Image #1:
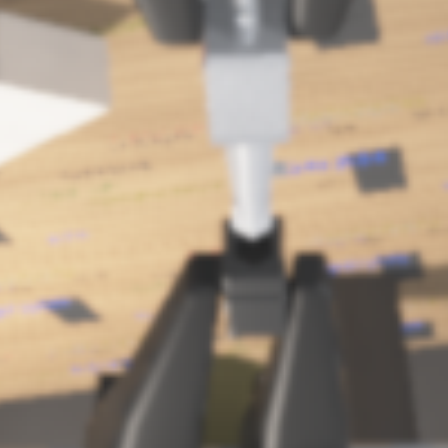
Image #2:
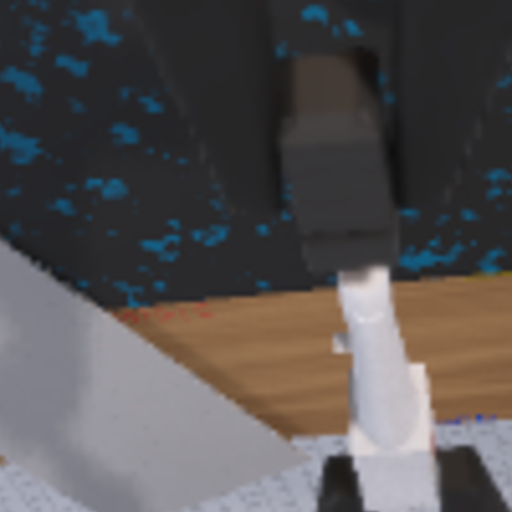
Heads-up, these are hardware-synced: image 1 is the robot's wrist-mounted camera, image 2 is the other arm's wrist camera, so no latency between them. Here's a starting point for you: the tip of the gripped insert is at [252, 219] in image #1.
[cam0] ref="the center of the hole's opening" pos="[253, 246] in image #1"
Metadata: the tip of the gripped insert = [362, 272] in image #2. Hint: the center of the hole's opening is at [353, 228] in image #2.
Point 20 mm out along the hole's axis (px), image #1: [251, 182]
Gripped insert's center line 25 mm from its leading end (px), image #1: [249, 131]
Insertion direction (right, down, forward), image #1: [0.01, 0.54, 0.84]
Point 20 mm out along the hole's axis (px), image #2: [372, 324]
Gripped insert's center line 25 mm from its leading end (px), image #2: [383, 381]
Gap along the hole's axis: 8.7 mm
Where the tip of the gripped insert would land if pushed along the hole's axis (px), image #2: [353, 228]
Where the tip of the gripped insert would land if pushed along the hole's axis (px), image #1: [253, 246]
